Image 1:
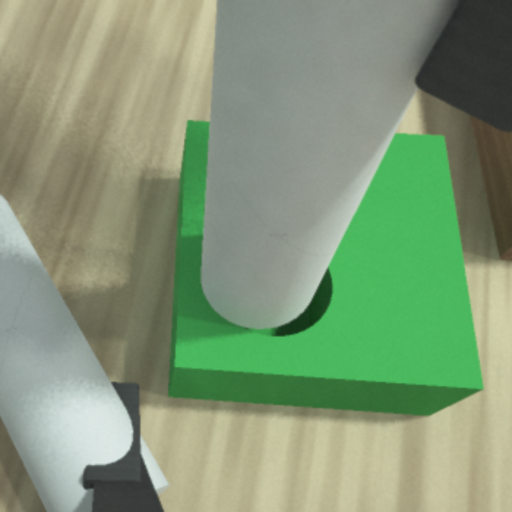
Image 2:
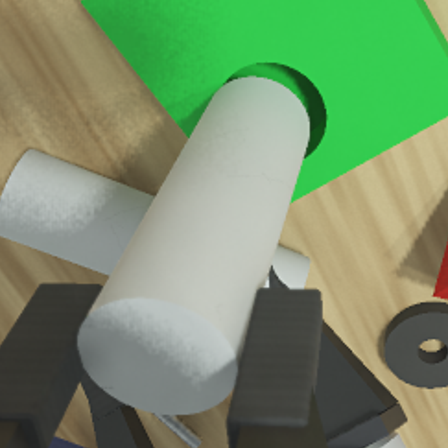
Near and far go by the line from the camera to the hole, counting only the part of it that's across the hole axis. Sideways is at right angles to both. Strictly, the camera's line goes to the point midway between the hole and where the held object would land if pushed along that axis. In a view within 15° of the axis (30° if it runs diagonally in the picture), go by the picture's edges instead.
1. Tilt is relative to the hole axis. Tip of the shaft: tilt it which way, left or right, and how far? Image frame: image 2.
2° to the left
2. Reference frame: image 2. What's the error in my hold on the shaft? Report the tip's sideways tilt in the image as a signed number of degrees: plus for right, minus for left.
2°
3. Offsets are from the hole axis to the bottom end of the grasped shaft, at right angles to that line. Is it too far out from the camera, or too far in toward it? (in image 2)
Too far out from the camera, 2.7 mm.
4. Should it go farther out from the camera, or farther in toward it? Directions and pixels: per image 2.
Farther in toward the camera, 2.7 mm.
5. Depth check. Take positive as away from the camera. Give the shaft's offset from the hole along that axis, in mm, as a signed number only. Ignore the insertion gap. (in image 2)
+2.7
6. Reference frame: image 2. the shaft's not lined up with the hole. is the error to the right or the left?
to the left
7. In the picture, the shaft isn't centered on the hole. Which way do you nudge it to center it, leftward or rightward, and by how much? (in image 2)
Rightward, 2.2 mm
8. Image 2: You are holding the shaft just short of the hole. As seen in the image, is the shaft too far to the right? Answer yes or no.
No
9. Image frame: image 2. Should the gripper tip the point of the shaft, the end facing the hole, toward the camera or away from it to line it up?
Away from it
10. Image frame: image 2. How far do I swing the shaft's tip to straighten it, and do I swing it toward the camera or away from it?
5°, away from the camera
